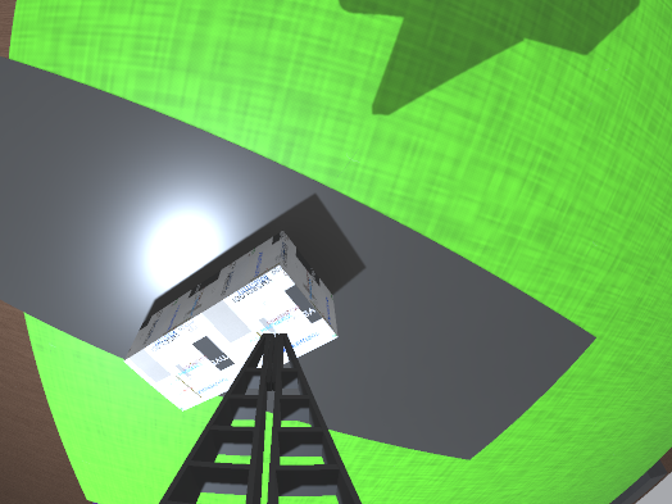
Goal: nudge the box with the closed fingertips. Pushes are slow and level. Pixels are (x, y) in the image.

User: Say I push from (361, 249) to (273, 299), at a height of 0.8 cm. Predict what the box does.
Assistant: It slides along with almost no turn.
